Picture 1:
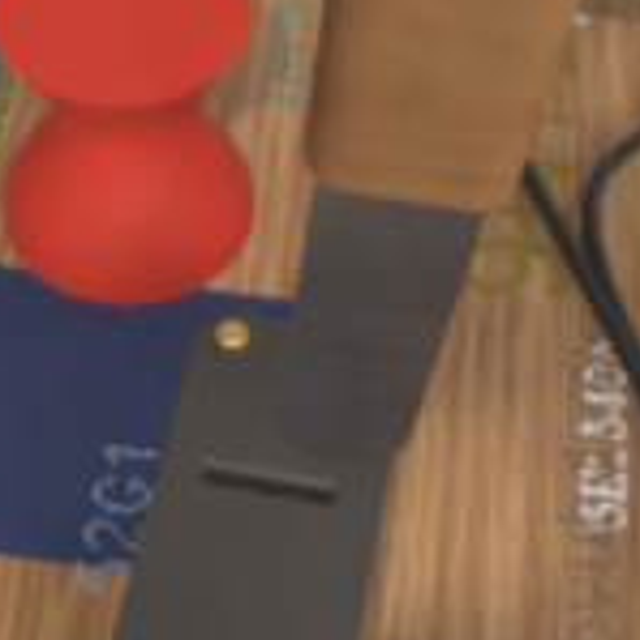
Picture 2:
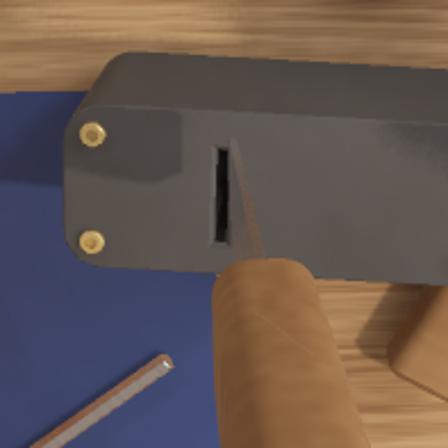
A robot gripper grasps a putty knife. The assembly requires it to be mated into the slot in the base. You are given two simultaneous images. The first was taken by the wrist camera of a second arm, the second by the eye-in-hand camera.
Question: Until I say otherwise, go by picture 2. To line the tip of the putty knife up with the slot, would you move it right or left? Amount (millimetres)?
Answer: left, 0.8 mm

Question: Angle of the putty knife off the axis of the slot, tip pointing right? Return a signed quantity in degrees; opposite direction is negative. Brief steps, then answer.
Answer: Tip at [230, 174]
50 mm back along its center line: [254, 286]
If it were straight, that would be at [205, 302]
The difference has a component of 44.3 px right
At about 7.59 px/mm, that's 44.3 / 7.59 = 5.8 mm
Its tail end leans asin(5.8 / 50) = 7° that way, so its tip points left
Answer: -7

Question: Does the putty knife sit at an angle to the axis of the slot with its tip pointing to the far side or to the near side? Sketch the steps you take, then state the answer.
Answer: If it were straight, the putty knife would be seen about 20° from end-on
It's seen about 17° from end-on
Its tail end leans 20 - 17 = 3° to the near side, so its tip points to the far side
Answer: far side

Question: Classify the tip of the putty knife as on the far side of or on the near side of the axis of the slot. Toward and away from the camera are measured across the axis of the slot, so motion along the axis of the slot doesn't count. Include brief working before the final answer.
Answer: Picture 2: tip at [230, 174], slot at [221, 197]
Picture 1: tip at [335, 458], slot at [267, 481]
Let g be the gap along the axis, d the offset away from picture 2's camera, and s the offset to the right in picture 2
s ≈ 0.8 mm
In picture 2 it looks -4.2 mm out along the axis: 0.36 g + 0.93 d = -4.2
In picture 1 it looks 3.7 mm out along the axis: 0.54 g + 0.23 d - 0.81 s = 3.7
Solving: g = 11.9 mm, d = -9.1 mm
Answer: near side
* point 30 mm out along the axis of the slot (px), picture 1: [277, 349]
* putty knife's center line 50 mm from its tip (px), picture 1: [388, 244]
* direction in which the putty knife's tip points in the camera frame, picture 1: [-0.06, 0.41, 0.91]
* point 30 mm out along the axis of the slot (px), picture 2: [207, 265]
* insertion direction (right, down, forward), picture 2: [0.00, -0.29, 0.96]
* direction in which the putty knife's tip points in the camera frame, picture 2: [-0.13, -0.25, 0.96]
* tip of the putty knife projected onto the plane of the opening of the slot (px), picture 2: [235, 151]
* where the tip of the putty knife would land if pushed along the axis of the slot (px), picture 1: [328, 506]

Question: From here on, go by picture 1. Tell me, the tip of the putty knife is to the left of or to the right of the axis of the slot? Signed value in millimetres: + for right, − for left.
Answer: +8.7
